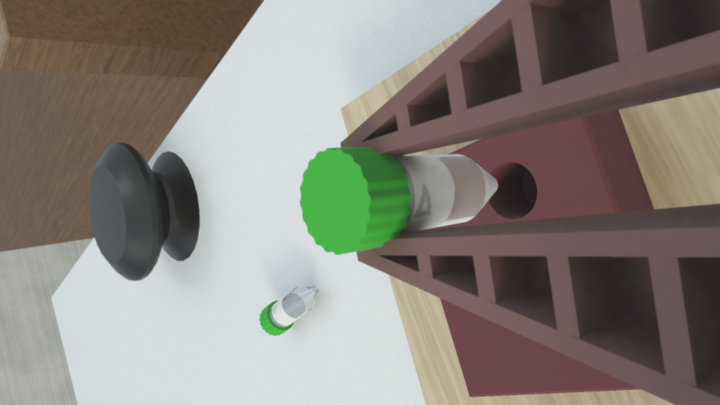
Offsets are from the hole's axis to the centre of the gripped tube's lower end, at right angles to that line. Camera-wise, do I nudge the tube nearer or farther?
farther
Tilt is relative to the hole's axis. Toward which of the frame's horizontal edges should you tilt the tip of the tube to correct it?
Toward the top edge
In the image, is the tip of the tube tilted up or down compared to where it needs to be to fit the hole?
down
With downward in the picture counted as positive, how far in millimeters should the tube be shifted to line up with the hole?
+2 mm
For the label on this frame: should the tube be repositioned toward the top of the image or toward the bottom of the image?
Bottom
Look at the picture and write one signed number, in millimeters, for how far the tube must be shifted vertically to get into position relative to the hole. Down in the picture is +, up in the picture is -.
+2 mm
